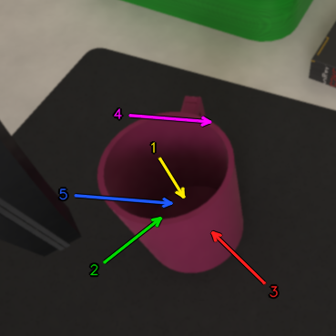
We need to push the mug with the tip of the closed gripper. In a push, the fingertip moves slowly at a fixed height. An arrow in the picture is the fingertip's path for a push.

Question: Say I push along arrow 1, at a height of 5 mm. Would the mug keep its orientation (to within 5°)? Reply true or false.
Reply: true
